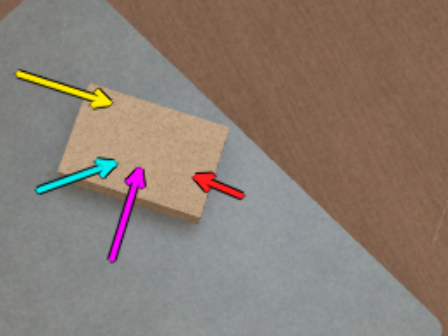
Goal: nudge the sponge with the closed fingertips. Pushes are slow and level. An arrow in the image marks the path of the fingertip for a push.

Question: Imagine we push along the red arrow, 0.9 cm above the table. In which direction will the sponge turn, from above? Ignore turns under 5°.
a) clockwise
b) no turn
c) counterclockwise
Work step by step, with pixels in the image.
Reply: The push goes from [241, 195] to [196, 177].
In the image, it goes mostly left.
The center of mass is at [144, 154].
The push's line passes through the center of mass.
Pushing left, through the center of mass, slides it with almost no turn.
Answer: b
